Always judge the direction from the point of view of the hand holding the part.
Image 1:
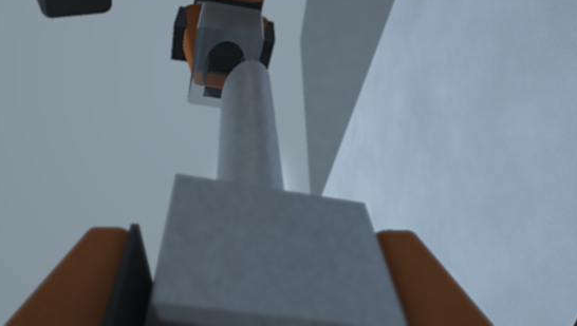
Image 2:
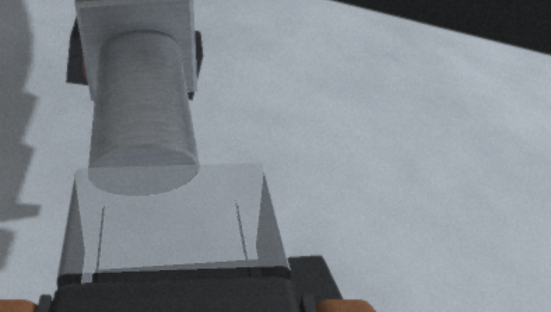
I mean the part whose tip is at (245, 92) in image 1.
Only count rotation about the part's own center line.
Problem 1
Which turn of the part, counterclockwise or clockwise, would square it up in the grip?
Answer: Counterclockwise
